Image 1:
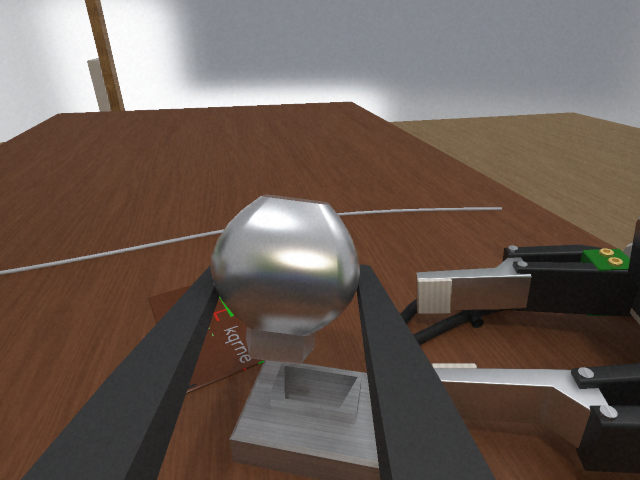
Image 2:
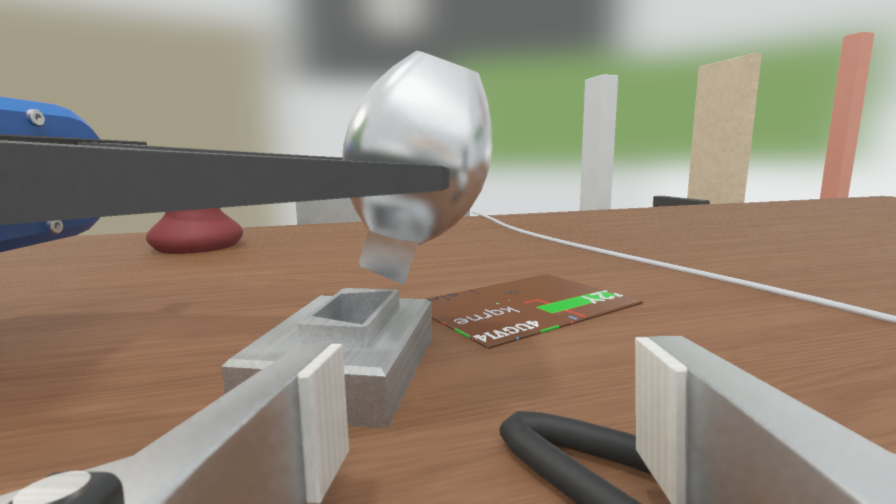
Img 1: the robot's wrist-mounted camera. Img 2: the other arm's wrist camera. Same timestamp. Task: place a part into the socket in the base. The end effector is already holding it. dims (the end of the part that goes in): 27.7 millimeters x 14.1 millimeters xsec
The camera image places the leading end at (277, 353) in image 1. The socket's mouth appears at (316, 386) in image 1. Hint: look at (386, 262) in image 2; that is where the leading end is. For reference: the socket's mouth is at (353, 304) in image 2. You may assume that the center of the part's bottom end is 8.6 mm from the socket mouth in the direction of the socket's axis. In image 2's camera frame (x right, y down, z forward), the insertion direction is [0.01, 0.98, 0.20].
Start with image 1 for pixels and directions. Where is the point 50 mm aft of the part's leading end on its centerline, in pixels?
(292, 224)
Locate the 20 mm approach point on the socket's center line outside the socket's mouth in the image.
(316, 346)
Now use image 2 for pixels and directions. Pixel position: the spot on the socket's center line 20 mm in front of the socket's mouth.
(349, 233)
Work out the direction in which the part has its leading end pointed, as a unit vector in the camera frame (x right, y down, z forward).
[-0.32, 0.90, 0.30]
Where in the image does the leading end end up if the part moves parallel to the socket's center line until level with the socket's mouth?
(387, 289)
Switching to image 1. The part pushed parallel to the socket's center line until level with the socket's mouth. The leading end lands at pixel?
(278, 369)
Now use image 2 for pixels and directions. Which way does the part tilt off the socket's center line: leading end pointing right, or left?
Left
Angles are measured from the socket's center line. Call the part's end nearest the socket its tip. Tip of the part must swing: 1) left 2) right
2
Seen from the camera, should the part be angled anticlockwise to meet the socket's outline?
No
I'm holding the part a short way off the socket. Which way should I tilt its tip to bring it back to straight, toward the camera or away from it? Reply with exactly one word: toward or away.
toward
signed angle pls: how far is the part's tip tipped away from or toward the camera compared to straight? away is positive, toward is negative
+10°
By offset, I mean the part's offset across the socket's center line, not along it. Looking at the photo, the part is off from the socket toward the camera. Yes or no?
No
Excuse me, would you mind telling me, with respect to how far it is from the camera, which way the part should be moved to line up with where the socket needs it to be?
Nearer the camera
